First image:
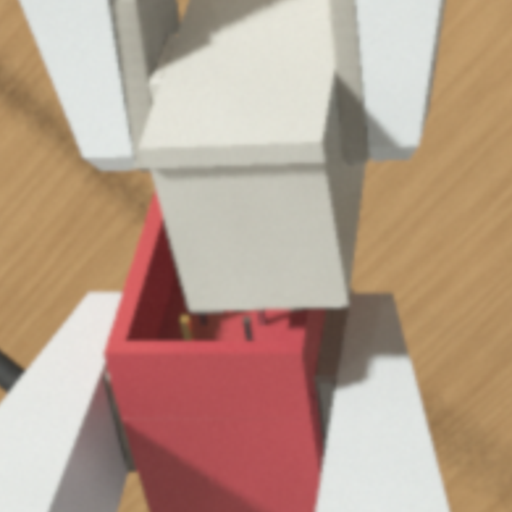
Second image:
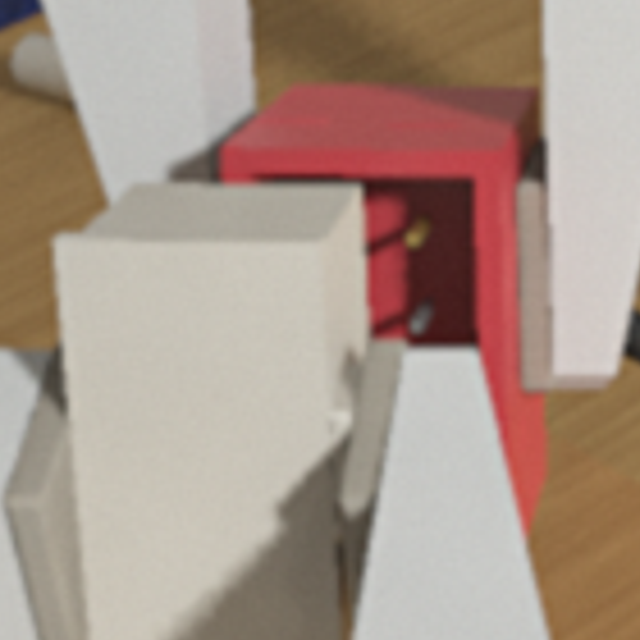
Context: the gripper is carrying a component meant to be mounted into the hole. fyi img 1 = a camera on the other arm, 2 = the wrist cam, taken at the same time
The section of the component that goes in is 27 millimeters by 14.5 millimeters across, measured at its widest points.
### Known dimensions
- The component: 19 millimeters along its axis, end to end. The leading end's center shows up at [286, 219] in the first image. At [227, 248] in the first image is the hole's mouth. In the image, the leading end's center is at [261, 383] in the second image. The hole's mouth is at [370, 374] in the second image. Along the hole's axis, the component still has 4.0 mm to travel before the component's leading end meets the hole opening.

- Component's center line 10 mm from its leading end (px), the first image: [269, 134]
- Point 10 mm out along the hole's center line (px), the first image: [212, 166]
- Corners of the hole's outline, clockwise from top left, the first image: [177, 168], [315, 168], [285, 341], [125, 341]
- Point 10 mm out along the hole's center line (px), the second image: [342, 420]
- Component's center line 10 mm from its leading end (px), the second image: [232, 431]
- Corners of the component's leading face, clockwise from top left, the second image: [135, 182], [361, 183], [379, 573], [165, 572]
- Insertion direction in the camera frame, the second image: [0.01, -0.33, 0.94]
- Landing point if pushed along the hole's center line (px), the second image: [274, 366]
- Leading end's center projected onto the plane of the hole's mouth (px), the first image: [291, 251]
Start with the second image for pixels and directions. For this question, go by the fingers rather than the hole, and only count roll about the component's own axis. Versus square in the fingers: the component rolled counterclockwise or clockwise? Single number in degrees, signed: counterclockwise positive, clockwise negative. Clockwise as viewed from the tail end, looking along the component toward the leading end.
0
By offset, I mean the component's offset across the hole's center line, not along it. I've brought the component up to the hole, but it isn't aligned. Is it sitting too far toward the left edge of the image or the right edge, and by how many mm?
The left edge, 6.5 mm
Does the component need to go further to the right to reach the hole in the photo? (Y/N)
Y
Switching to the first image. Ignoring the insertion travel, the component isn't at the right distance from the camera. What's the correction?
Move it farther from the camera.
